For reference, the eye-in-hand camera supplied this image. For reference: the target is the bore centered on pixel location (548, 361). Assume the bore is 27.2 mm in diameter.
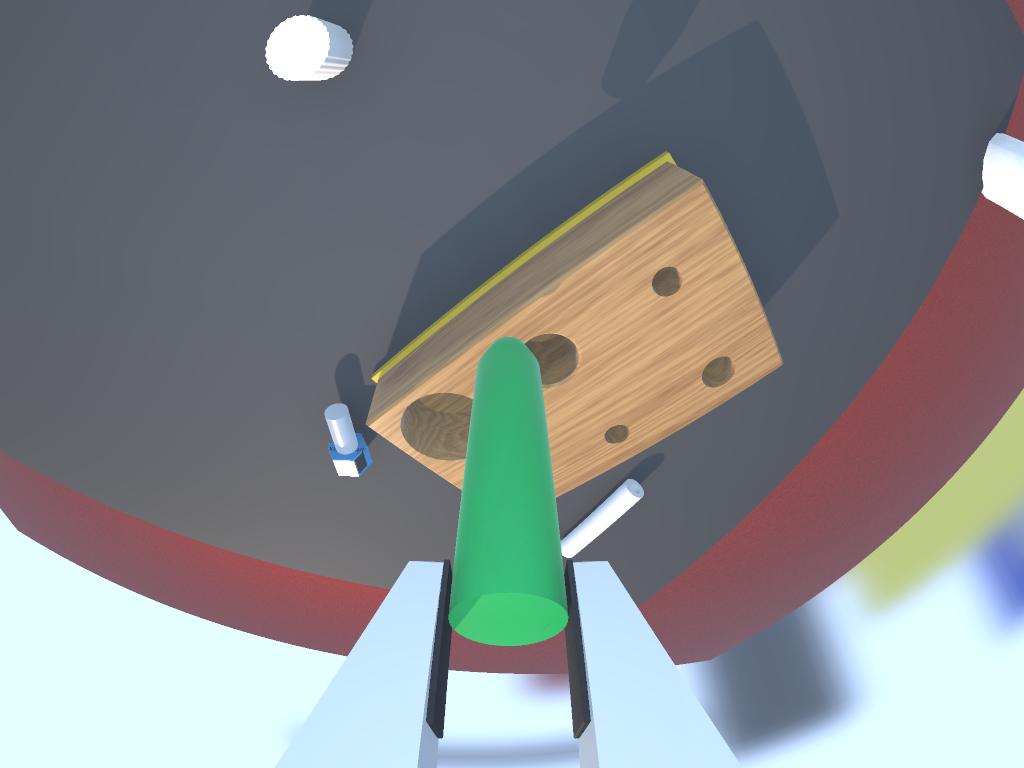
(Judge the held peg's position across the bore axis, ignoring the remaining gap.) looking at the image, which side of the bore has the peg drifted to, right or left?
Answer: left

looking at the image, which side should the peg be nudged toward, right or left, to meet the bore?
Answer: right

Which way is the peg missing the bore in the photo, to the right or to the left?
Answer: It's missing it to the left.

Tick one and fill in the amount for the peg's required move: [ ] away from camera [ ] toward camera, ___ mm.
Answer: Away from camera, 15.7 mm

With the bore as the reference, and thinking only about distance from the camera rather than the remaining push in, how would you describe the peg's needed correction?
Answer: Further from the camera

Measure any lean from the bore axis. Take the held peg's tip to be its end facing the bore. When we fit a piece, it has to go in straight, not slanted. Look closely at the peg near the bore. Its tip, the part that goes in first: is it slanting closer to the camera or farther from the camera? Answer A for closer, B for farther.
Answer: B

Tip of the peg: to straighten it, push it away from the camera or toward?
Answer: Toward

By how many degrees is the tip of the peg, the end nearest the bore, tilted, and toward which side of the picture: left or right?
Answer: 2° to the right

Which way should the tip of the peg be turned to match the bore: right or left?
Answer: Left
